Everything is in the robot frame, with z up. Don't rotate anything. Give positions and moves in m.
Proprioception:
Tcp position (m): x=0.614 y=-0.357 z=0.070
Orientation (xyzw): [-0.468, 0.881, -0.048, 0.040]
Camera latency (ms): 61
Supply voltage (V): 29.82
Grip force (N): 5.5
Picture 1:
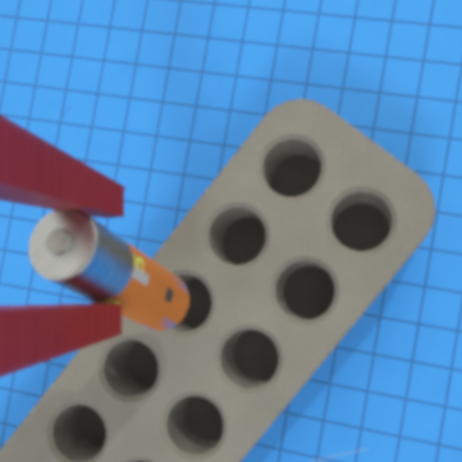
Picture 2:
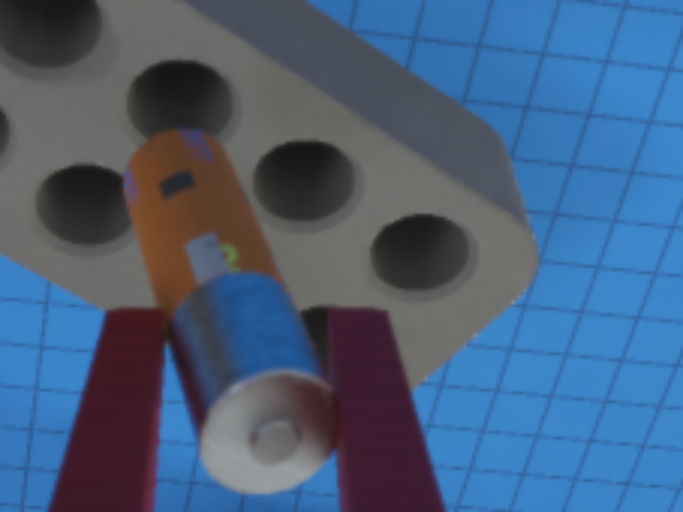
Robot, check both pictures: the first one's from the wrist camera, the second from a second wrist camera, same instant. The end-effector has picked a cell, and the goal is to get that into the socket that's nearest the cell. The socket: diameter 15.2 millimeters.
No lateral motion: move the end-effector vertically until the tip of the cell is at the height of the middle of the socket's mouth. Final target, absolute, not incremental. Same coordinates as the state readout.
x=0.614 y=-0.357 z=0.053
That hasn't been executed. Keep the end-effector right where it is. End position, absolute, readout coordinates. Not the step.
x=0.614 y=-0.357 z=0.070
